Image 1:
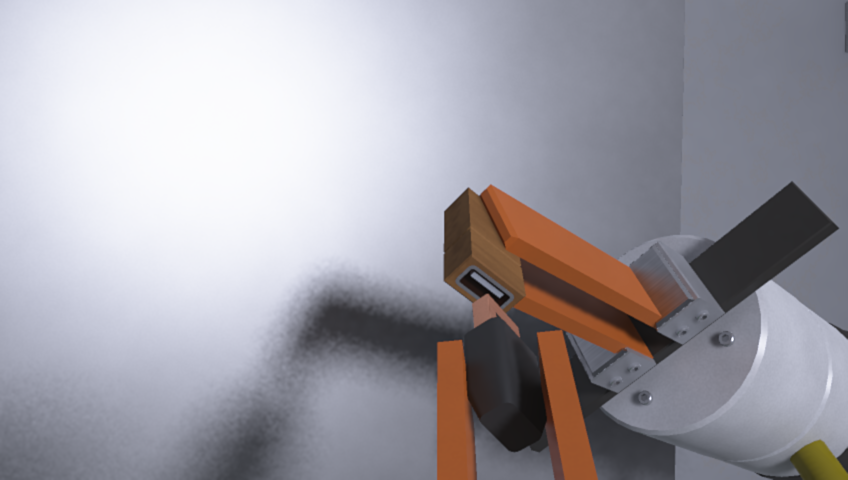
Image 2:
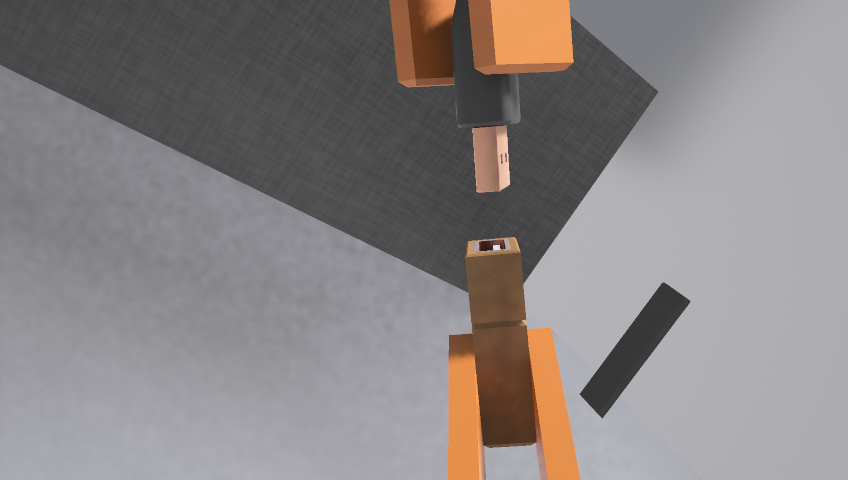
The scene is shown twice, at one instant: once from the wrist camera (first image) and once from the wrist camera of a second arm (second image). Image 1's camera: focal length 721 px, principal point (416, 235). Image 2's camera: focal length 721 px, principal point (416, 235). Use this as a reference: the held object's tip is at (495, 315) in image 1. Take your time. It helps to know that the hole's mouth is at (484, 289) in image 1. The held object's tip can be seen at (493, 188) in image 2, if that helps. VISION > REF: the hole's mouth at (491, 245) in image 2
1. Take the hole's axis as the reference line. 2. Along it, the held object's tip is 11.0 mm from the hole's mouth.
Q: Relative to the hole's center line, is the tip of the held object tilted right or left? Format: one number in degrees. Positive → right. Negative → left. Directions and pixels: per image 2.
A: -1
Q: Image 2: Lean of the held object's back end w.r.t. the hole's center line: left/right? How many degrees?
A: Right, 1°
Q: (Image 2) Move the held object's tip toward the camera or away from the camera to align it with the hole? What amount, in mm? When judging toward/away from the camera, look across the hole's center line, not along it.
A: Away, 1 mm
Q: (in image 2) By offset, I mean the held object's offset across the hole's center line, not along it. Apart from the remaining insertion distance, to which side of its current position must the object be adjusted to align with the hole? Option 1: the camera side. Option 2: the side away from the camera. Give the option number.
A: 2
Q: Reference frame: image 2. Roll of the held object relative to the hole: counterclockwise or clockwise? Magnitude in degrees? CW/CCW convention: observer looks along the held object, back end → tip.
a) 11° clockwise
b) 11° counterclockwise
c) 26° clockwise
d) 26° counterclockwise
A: a
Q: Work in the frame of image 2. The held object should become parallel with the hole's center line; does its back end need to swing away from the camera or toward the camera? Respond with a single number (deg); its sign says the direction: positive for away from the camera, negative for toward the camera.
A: 1
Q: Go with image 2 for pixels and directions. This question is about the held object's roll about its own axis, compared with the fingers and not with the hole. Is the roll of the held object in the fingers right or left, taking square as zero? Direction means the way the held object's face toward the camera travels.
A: Right
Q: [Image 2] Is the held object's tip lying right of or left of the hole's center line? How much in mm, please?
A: Right, 1 mm
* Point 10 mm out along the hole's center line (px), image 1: (486, 313)
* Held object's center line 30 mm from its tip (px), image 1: (507, 406)
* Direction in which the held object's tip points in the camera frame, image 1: [0.02, -0.48, 0.88]
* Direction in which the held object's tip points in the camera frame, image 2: [0.08, 0.99, 0.14]
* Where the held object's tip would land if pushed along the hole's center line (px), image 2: (499, 245)
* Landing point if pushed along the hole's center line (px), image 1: (492, 288)
